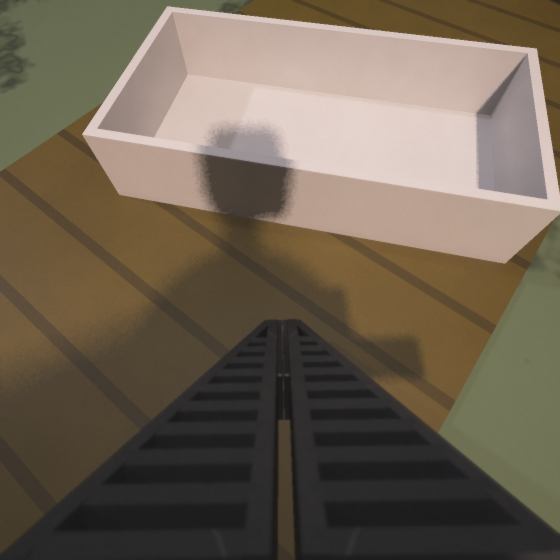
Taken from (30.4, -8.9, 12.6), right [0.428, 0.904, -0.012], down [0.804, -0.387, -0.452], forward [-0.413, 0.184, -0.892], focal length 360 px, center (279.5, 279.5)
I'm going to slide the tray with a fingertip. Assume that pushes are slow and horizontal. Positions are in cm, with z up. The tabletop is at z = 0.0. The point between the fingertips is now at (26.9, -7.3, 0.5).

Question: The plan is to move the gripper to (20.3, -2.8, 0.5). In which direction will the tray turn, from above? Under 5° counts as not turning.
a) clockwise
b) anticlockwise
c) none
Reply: c
